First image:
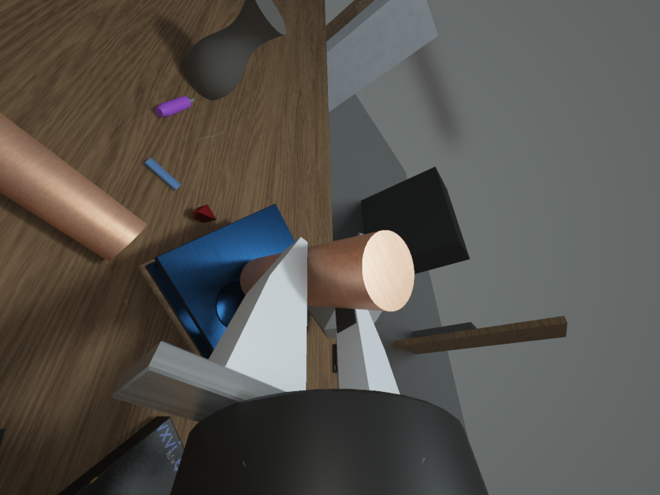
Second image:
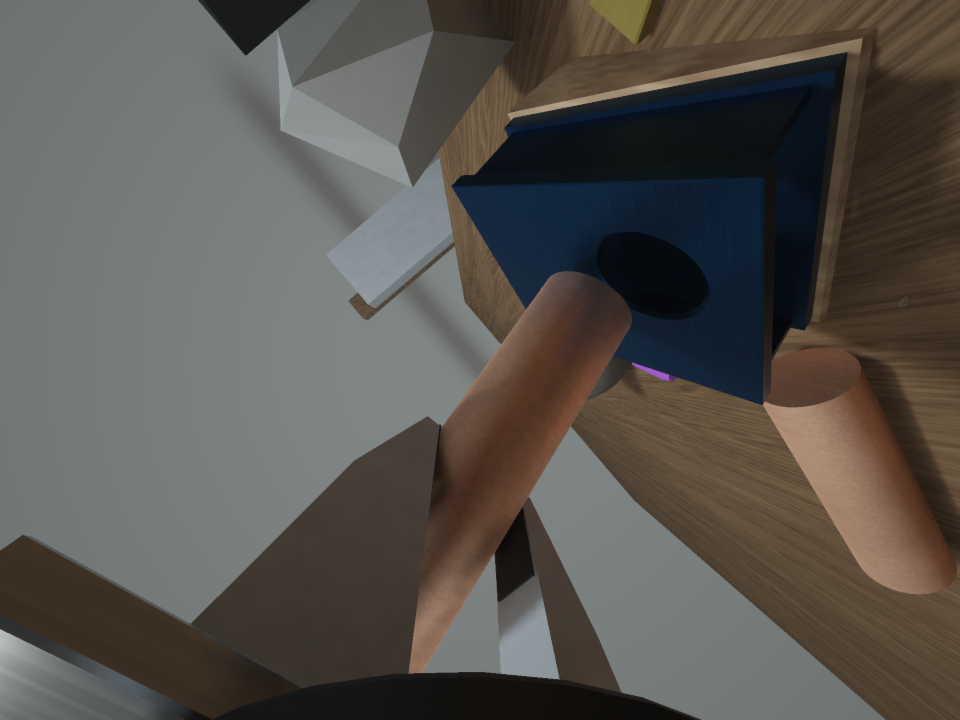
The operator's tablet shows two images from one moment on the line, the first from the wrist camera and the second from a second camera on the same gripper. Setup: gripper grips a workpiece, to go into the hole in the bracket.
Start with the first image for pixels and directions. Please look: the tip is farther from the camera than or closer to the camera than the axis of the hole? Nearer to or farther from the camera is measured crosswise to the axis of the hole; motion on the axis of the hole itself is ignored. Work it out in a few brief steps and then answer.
The first image: tip at [261, 279], hole at [241, 304]
The second image: tip at [586, 305], hole at [644, 279]
Let g be the gap along the axis, d the offset away from the first image's camera, and s the offset downward in the first image
s ≈ -14.3 mm
In the first image it looks 13.9 mm out along the axis: 0.41 g + 0.91 d + 0.08 s = 13.9
In the second image it looks 15.9 mm out along the axis: 0.82 g + 0.09 d - 0.56 s = 15.9
Solving: g = 8.2 mm, d = 12.8 mm
Answer: farther
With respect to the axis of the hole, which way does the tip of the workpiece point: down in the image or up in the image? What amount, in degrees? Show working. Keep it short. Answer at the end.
Tip at [261, 279]
50 mm back along its center line: [301, 276]
If it were straight, that would be at [305, 270]
The difference has a component of 6.1 px down in the image
At about 1.81 px/mm, that's 6.1 / 1.81 = 3.4 mm
Its tail end leans asin(3.4 / 50) = 4° that way, so its tip points up in the image
Answer: 4° up
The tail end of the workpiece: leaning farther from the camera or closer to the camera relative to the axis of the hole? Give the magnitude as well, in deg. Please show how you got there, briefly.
If it were straight, the workpiece would be seen about 29° from end-on
It's seen about 25° from end-on
Its tail end leans 29 - 25 = 4° closer to the camera, so its tip points farther from the camera
Answer: 4° closer
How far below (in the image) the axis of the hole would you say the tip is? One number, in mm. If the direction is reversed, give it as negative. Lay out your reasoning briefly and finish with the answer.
Tip at [261, 279], hole at [241, 304]
Gap along the axis ≈ 8.2 mm
Pushed straight in, it lands at [255, 281]
Its miss has a component of 20.7 px up in the image
Scale that way ≈ 1.45 px/mm
Offset = 20.7 / 1.45 = 14.3 mm
Answer: -14.3
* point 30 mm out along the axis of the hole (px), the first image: [263, 302]
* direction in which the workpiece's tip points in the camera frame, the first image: [-0.61, 0.13, 0.78]
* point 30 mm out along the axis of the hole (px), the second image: [588, 359]
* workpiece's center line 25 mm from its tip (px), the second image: [547, 364]
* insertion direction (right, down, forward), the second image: [0.60, -0.77, 0.21]
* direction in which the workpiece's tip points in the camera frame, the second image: [0.57, -0.77, 0.30]
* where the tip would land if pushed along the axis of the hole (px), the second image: [599, 287]
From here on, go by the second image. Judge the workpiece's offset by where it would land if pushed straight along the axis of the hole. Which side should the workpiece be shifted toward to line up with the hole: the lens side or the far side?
the lens side
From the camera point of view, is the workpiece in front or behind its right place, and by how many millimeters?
Behind, 16.6 mm
